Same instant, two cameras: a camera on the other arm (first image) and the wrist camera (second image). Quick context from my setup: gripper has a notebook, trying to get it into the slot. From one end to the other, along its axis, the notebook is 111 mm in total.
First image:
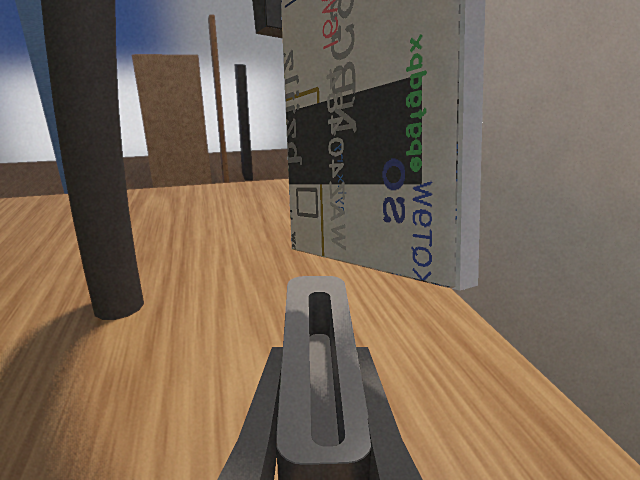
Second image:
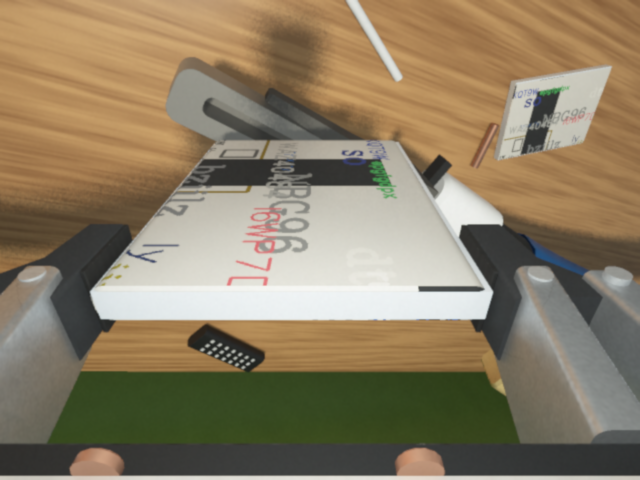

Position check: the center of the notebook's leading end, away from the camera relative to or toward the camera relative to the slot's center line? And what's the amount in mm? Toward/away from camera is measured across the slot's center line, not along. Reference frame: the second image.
Toward, 7 mm
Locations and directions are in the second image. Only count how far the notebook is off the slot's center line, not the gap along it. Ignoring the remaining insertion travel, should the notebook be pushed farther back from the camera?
Yes.
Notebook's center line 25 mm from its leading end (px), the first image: [361, 190]
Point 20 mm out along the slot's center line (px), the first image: [323, 305]
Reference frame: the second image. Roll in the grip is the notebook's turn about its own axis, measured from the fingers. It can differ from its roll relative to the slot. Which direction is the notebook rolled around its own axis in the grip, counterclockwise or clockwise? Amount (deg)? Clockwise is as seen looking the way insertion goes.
0 degrees
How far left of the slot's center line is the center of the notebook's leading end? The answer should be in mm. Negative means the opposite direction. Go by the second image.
-11
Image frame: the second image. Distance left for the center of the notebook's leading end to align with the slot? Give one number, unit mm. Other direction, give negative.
11
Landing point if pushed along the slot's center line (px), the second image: [291, 121]
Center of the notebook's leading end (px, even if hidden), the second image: [306, 150]
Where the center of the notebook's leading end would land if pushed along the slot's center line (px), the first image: [358, 351]
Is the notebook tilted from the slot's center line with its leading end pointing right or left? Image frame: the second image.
Right
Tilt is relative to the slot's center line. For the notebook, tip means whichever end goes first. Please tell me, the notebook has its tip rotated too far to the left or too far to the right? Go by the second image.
Too far to the right.
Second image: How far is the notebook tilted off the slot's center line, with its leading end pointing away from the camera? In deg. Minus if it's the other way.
11
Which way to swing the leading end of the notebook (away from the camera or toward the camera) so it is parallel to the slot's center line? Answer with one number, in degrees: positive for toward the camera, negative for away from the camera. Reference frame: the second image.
11
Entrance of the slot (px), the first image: [322, 350]
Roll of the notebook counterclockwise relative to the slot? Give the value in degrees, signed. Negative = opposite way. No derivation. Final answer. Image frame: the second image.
33
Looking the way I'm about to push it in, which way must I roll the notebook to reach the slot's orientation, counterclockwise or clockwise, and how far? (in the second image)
Clockwise, 33°.
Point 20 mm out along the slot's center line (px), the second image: [283, 156]
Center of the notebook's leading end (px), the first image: [362, 263]
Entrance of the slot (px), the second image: [277, 141]
